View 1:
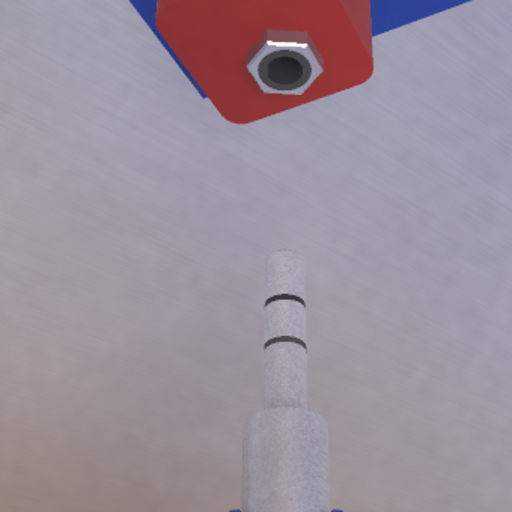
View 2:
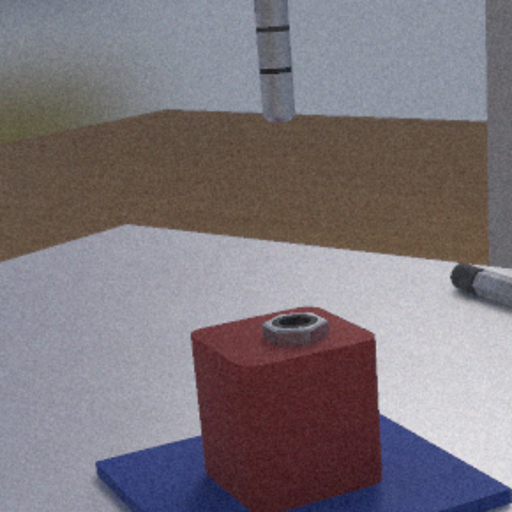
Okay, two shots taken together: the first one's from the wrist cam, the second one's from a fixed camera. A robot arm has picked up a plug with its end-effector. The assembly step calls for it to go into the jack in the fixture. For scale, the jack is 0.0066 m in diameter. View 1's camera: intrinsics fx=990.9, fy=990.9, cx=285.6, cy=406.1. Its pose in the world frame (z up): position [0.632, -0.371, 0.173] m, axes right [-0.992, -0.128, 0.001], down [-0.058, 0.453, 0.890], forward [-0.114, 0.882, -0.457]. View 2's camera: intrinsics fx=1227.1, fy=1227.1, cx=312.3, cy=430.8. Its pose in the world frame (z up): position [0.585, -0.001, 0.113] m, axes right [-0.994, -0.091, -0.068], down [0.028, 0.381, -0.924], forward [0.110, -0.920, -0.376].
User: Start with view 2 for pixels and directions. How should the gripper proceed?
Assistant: It's lined up and straight, so slide it straight in.

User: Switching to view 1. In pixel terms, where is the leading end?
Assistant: (284, 257)

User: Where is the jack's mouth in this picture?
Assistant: (284, 70)

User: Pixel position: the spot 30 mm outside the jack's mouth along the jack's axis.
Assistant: (284, 204)

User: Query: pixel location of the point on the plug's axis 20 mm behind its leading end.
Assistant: (285, 366)

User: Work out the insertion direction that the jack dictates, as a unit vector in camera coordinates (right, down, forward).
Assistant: [0.00, -0.89, 0.46]

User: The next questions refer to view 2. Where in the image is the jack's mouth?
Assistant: (294, 321)

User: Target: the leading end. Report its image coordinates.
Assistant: (279, 120)

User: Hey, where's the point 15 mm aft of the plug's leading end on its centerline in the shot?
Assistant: (273, 39)

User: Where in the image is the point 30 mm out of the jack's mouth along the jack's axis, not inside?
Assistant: (283, 175)

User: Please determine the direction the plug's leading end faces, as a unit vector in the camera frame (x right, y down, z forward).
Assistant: [0.06, 0.92, 0.38]

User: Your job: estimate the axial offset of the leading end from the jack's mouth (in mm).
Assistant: 41

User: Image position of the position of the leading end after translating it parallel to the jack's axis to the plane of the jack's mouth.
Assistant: (294, 321)

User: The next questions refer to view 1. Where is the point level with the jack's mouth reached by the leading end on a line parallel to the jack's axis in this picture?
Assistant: (284, 70)
